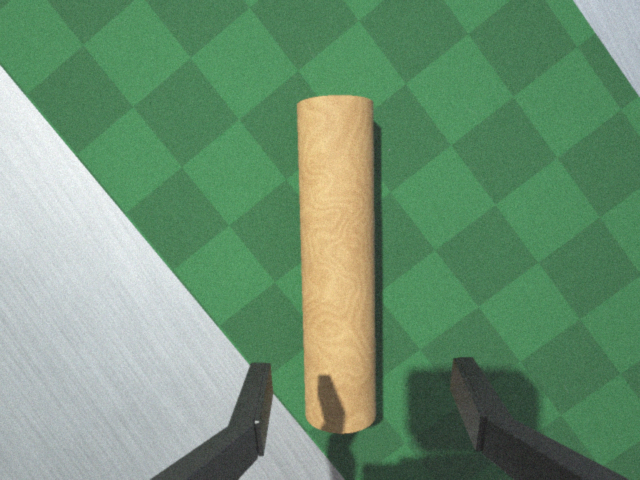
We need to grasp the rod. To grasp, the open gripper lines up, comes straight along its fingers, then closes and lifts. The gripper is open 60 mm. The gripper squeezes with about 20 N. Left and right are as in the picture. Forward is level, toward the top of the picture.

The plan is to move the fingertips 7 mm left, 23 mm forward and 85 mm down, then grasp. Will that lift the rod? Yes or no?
Yes

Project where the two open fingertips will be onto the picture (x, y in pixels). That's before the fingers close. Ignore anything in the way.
[279, 267] and [391, 264]
